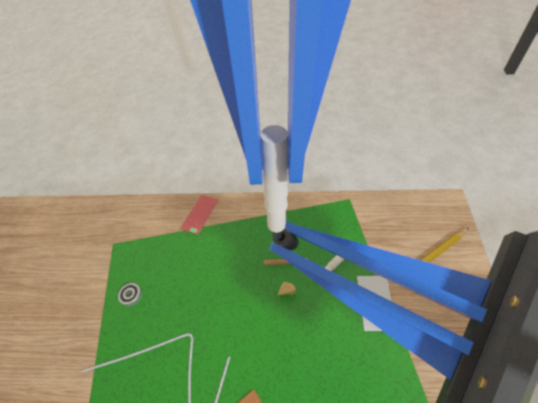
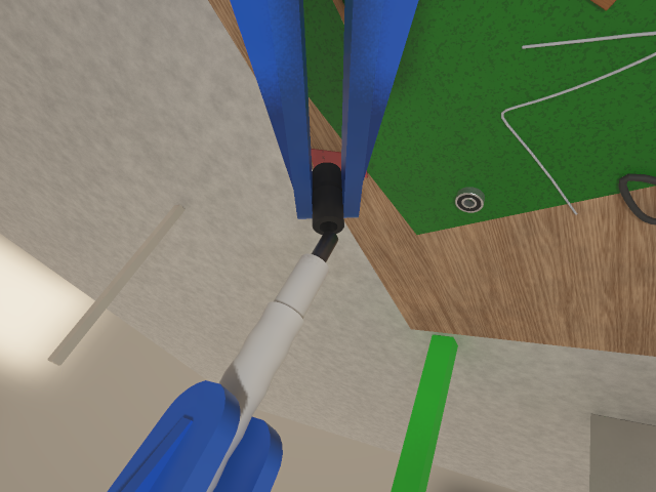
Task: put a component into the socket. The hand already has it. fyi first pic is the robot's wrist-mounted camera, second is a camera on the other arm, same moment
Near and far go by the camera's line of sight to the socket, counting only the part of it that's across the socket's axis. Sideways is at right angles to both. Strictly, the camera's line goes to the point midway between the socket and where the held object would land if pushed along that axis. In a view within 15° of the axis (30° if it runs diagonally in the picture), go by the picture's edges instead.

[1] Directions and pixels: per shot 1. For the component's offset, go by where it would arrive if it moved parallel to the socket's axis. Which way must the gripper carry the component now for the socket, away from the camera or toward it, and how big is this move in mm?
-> Toward the camera, 1.0 mm.
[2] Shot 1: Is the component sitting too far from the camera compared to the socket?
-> Yes
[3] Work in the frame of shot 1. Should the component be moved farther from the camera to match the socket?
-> No
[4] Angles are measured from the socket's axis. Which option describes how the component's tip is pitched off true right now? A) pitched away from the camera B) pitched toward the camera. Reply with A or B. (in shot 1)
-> A
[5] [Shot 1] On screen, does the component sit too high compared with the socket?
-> No
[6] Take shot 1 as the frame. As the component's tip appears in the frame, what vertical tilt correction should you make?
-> Tip tilted up
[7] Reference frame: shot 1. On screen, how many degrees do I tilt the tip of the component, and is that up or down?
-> 26°, up
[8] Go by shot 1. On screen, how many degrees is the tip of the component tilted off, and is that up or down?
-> 26°, down
